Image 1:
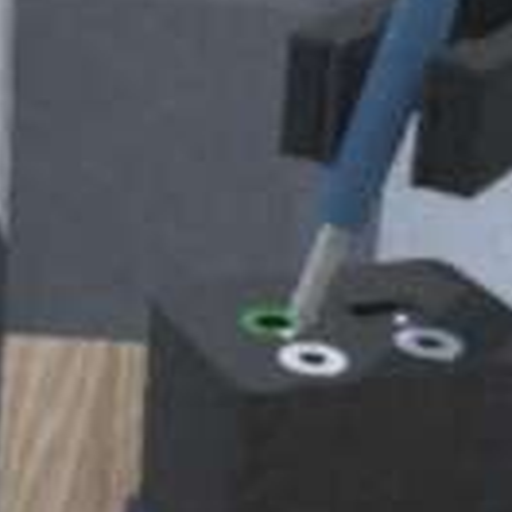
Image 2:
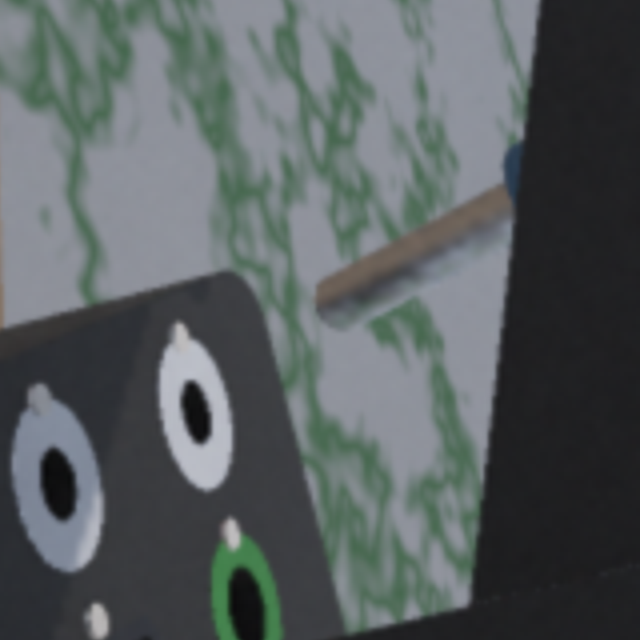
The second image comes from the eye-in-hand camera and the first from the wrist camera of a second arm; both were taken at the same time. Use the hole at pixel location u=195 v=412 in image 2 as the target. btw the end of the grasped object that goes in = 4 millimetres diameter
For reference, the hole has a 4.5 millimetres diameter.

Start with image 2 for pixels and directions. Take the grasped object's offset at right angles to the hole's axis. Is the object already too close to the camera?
No

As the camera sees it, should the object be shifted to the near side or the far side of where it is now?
the near side

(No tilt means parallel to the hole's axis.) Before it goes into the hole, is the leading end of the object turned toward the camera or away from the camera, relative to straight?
away

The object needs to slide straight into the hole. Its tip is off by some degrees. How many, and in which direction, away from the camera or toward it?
11 degrees, away from the camera.

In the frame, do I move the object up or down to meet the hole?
down

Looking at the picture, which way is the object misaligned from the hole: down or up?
Up

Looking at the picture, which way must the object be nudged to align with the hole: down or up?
Down

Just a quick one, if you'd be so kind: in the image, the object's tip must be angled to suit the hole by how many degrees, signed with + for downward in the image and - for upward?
-12°

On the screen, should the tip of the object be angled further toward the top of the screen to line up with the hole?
Yes
